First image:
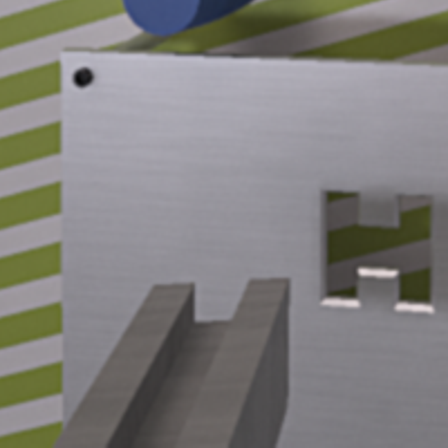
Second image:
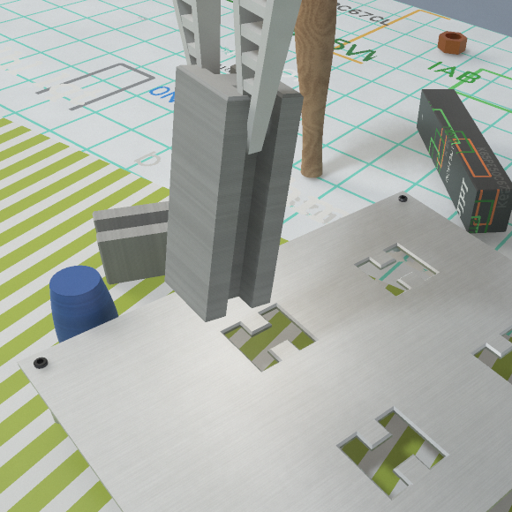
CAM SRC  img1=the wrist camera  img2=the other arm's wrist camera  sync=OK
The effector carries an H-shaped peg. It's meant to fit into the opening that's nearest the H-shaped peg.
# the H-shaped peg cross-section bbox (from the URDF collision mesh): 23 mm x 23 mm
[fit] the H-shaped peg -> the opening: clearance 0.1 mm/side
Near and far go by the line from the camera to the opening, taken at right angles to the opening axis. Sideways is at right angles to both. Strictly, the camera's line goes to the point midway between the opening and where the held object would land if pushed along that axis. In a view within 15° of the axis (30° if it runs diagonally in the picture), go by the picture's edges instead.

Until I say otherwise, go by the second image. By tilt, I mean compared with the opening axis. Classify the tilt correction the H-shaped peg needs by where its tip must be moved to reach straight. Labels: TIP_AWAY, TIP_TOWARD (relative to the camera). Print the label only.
TIP_AWAY
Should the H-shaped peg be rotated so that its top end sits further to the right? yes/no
no
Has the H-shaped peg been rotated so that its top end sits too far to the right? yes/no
yes
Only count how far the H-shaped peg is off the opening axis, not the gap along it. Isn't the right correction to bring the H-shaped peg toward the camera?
No
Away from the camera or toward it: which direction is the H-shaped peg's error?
Toward the camera.
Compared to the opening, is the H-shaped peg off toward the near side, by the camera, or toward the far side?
Toward the near side, 9 mm.
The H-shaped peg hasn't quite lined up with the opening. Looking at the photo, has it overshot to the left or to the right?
It has overshot to the left.
